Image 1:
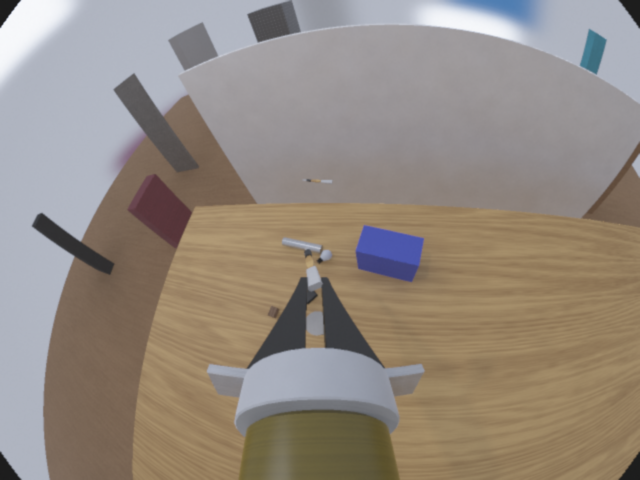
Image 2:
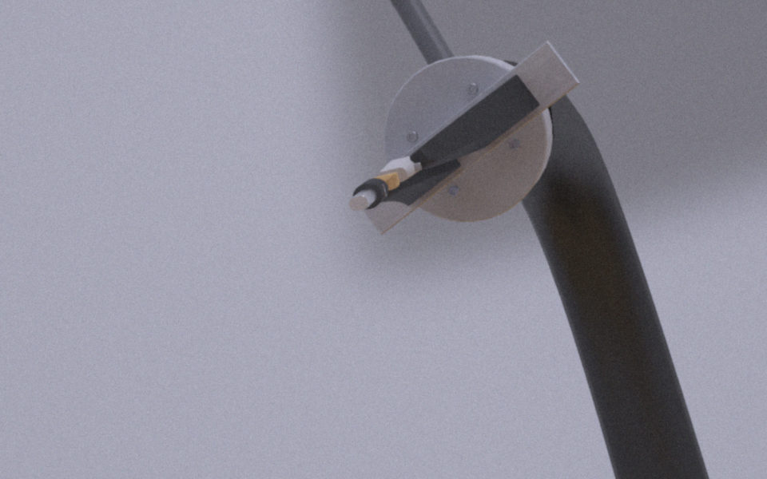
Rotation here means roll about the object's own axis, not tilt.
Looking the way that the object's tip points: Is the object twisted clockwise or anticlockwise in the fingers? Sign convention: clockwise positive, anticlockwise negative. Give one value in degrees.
-24
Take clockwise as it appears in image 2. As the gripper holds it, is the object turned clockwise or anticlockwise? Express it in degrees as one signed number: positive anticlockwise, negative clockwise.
-24
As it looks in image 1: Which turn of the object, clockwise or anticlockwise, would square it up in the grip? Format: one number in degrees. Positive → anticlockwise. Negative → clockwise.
-24
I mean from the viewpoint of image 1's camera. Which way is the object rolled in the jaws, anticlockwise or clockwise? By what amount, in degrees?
24° anticlockwise
